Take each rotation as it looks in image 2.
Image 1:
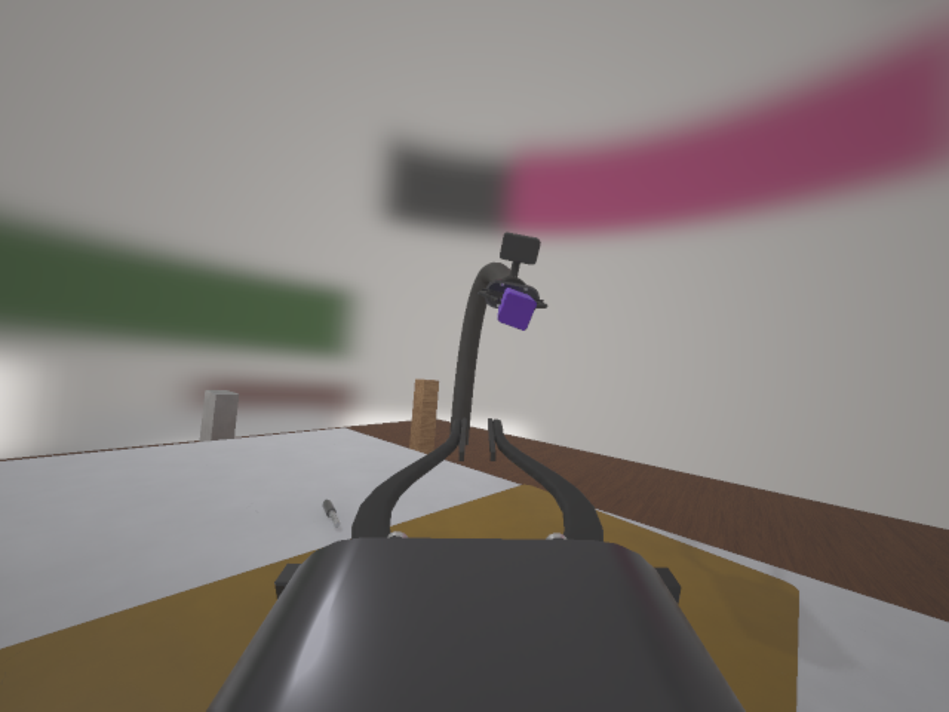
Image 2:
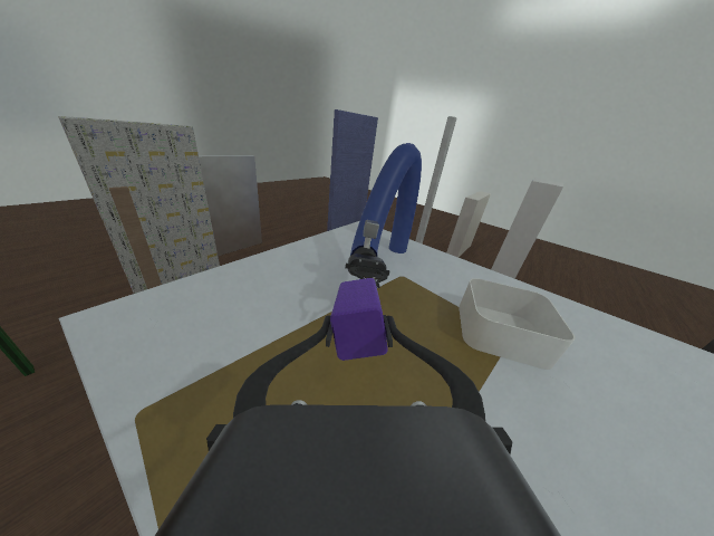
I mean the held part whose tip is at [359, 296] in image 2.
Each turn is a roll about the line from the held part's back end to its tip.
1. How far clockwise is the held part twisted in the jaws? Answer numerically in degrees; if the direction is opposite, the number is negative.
-9.2

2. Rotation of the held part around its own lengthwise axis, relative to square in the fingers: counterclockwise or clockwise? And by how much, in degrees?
counterclockwise, 9.2 deg
